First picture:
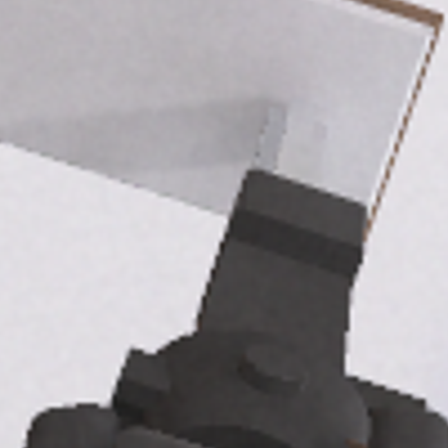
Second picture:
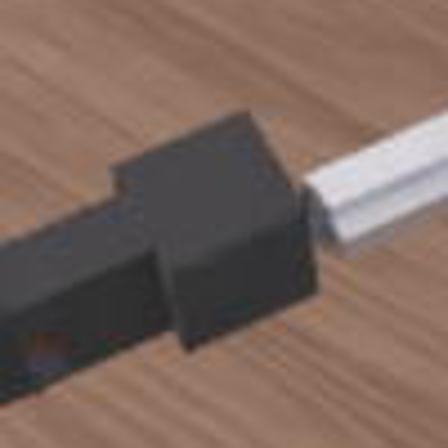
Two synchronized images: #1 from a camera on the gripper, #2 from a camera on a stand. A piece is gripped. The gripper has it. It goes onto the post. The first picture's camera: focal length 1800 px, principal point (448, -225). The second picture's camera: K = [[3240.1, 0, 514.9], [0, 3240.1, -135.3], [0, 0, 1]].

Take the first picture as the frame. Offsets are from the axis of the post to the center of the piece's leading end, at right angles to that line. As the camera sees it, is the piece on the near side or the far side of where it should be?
the near side
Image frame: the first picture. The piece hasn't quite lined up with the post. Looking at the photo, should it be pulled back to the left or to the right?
It should be pulled back to the left.
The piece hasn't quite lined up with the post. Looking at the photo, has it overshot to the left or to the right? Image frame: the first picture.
It has overshot to the right.
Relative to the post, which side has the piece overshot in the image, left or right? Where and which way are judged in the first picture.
Right
